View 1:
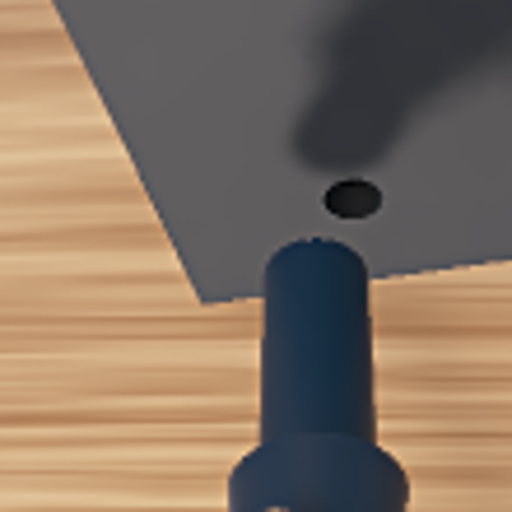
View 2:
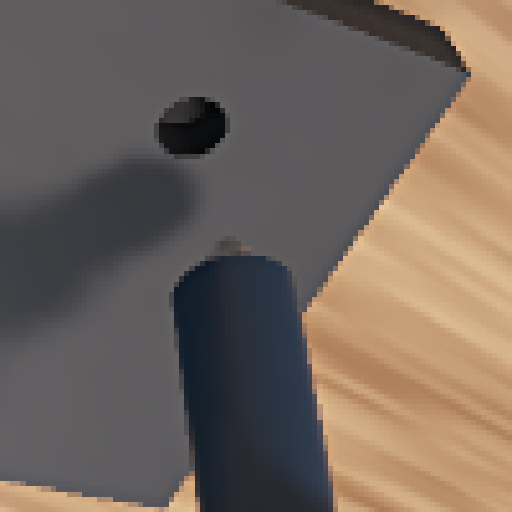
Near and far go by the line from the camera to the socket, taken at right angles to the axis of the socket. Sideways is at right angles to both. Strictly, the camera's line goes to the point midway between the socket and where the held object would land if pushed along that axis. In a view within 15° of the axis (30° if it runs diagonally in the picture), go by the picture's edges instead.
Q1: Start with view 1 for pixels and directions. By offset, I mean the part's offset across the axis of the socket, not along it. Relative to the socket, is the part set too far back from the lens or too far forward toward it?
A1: Too far forward toward the lens, 4 mm.
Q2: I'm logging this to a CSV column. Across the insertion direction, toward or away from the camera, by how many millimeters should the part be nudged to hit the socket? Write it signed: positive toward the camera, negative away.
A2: -4
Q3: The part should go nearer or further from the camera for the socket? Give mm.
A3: Further, 4 mm.
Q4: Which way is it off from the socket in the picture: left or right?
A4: Left
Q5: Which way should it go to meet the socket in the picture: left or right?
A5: Right
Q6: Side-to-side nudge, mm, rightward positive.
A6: 4 mm
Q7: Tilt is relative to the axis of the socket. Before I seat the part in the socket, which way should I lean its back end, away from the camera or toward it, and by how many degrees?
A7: Away from the camera, by 10 degrees.
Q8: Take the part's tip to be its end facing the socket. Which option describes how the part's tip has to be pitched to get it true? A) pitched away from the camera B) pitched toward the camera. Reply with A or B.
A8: B
